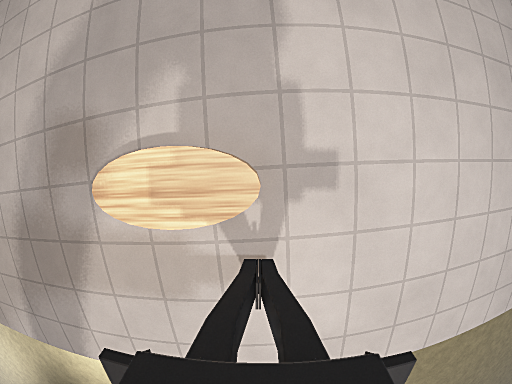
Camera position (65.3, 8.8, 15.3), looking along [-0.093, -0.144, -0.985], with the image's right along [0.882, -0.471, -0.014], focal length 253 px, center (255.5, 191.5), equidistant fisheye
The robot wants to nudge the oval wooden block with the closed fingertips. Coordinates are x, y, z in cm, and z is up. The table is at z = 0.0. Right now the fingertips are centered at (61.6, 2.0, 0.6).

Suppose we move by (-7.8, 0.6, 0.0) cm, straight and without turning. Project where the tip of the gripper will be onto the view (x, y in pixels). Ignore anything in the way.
(160, 303)

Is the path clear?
Yes.

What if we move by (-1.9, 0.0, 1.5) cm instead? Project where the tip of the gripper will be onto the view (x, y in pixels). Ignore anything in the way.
(230, 294)
